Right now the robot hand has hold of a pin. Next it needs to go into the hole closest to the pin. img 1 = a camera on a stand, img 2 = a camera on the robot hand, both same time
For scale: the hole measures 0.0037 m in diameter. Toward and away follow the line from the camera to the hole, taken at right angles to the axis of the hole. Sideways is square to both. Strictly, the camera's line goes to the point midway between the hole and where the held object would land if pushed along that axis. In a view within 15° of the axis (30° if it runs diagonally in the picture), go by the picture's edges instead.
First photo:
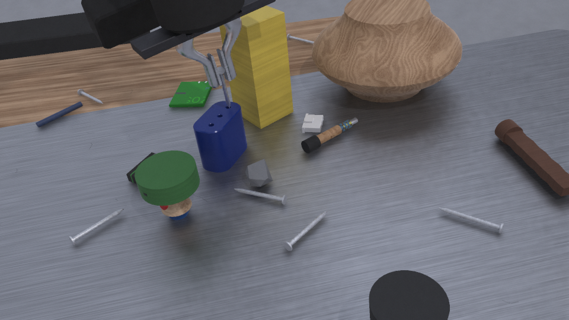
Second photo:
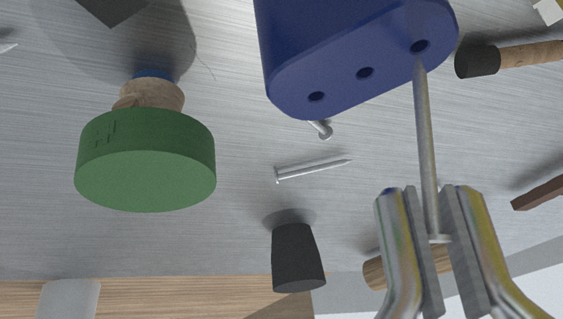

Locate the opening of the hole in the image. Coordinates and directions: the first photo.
(228, 107)
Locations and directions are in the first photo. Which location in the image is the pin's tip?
(229, 107)
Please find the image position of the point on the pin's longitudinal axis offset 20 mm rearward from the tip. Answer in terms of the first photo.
(224, 89)
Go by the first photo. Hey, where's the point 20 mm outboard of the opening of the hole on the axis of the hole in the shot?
(223, 83)
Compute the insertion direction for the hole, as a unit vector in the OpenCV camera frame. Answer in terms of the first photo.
[0.09, 0.78, 0.62]
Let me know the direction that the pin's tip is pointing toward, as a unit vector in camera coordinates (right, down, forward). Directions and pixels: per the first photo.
[0.08, 0.58, 0.81]
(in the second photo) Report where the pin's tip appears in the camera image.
(417, 55)
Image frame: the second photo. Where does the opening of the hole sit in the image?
(419, 47)
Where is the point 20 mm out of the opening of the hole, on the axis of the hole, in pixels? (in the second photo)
(453, 126)
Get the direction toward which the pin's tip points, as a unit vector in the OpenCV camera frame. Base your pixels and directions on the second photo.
[0.02, -0.96, 0.30]
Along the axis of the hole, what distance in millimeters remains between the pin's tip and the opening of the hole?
0.2 mm
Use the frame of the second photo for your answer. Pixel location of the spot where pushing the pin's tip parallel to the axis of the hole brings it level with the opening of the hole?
(417, 54)
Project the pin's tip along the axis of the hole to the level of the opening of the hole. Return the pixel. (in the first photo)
(229, 108)
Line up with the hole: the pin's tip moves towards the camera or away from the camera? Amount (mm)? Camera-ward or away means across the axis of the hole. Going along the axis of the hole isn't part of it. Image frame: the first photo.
1.9 mm away
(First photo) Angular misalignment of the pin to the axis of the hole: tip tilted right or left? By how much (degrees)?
2.6° right
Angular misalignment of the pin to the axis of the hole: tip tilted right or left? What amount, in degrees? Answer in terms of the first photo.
2.6° right
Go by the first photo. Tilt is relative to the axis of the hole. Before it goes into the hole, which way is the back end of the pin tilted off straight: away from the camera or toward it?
The back end is tilted 15.7° toward the camera.
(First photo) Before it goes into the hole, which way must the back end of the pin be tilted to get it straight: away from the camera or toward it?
The back end must be tilted 15.7° away from the camera.
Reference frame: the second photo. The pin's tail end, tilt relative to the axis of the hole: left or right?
Left
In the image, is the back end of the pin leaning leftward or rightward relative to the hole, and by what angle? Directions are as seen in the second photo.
Leftward, 14.2°
